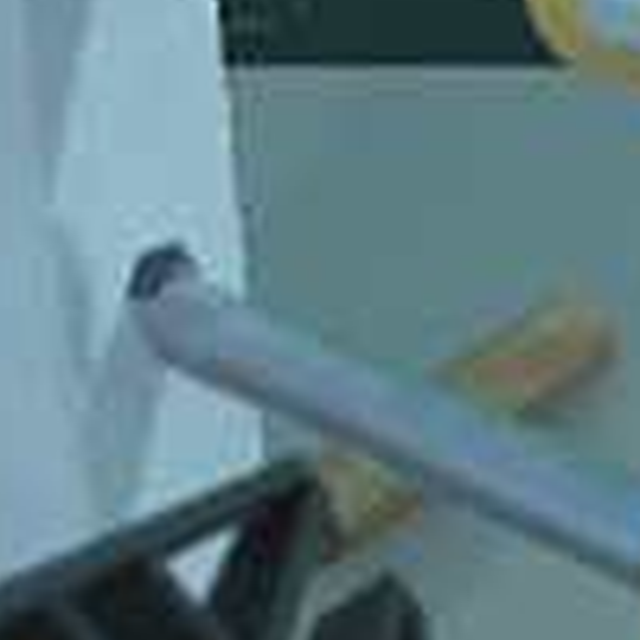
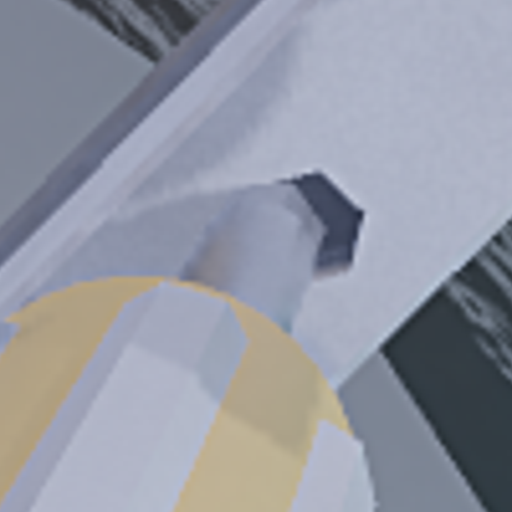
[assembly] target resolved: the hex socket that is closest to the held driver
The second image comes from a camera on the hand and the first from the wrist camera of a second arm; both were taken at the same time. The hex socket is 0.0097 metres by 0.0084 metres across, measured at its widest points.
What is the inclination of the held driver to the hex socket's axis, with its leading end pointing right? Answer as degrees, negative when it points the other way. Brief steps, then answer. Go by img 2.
Leading end at x=269, y=232
50 mm back along its center line: x=193, y=387
If it were straight, that would be at x=213, y=408
The difference has a component of 19.4 px left
At about 15.67 px/mm, that's 19.4 / 15.67 = 1.2 mm
Its tail end leans asin(1.2 / 50) = 1° that way, so its leading end points right
Answer: 1

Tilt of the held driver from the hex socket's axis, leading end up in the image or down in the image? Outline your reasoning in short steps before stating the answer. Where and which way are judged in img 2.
Leading end at x=269, y=232
50 mm back along its center line: x=193, y=387
If it were straight, that would be at x=213, y=408
The difference has a component of 20.4 px up in the image
At about 15.14 px/mm, that's 20.4 / 15.14 = 1.3 mm
Its tail end leans asin(1.3 / 50) = 1° that way, so its leading end points down in the image
Answer: down

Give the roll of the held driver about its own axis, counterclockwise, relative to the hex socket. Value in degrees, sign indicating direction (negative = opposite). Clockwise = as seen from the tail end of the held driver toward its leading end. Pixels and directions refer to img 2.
-10

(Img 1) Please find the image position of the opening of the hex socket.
x=162, y=286

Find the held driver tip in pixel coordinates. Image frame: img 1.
x=175, y=319

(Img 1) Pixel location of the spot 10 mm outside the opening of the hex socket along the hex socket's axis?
x=231, y=315

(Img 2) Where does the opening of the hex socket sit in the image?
x=305, y=229

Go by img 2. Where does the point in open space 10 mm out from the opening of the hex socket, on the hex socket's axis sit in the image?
x=296, y=259

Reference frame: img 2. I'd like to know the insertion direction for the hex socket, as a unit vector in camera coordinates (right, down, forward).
[0.02, -0.29, 0.96]

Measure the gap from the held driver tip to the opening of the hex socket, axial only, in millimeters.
4.5 mm

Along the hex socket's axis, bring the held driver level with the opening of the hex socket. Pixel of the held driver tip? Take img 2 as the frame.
x=273, y=219

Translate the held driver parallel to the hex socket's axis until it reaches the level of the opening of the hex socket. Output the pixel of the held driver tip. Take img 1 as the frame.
x=145, y=306

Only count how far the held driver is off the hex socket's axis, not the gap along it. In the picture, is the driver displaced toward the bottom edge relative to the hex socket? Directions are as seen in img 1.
Yes

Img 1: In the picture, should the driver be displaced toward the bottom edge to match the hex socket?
No
